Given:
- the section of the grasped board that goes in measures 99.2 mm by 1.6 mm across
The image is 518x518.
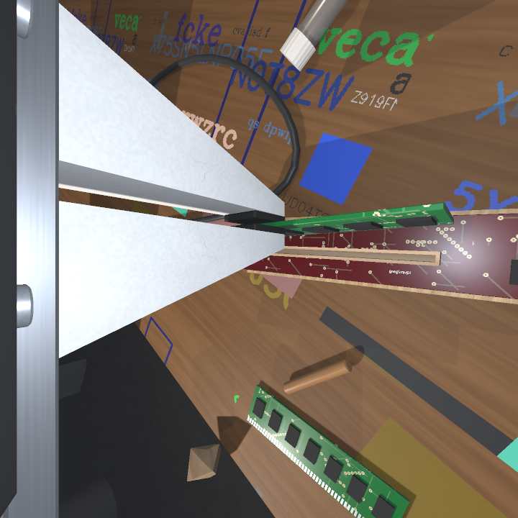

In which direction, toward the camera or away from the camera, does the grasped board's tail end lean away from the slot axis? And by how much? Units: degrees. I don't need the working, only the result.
Away, 2°

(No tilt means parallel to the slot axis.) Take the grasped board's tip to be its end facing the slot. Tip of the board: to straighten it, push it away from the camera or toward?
Away

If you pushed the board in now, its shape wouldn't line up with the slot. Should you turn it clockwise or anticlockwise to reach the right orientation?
Turn it clockwise.

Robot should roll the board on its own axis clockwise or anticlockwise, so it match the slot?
clockwise

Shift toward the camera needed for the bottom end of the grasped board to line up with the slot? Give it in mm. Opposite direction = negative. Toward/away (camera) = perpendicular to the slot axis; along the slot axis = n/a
-5.3

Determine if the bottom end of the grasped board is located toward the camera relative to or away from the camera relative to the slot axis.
Toward

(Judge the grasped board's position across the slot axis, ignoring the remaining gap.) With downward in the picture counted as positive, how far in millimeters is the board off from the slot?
-8.7 mm

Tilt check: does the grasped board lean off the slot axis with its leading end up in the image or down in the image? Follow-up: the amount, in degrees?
Down, 1°

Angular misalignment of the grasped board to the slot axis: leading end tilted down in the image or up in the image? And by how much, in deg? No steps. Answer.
Down, 1°
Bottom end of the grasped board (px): [306, 232]
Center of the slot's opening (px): [310, 252]
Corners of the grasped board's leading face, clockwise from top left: [228, 237], [443, 219], [443, 225], [228, 240]
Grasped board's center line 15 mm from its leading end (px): [287, 229]
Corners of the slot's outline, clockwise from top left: [235, 246], [430, 254], [430, 262], [235, 251]
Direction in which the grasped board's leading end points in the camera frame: [0.64, 0.00, 0.76]
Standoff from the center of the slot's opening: 16.2 mm
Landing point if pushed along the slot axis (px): [322, 235]
